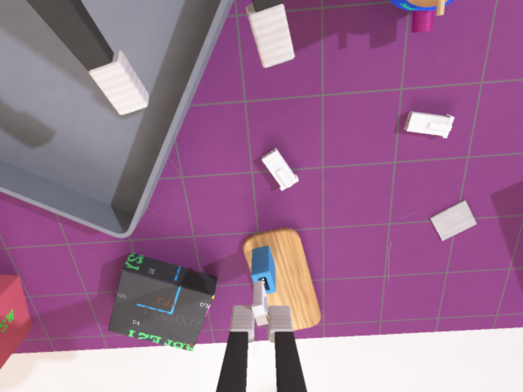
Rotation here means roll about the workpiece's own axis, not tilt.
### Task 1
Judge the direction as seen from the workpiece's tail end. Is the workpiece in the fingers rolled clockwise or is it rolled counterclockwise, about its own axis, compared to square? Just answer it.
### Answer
Counterclockwise
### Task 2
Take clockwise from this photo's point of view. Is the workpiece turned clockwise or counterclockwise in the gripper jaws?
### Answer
Counterclockwise
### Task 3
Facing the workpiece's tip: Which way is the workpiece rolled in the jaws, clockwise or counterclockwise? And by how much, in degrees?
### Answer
Clockwise, 15°
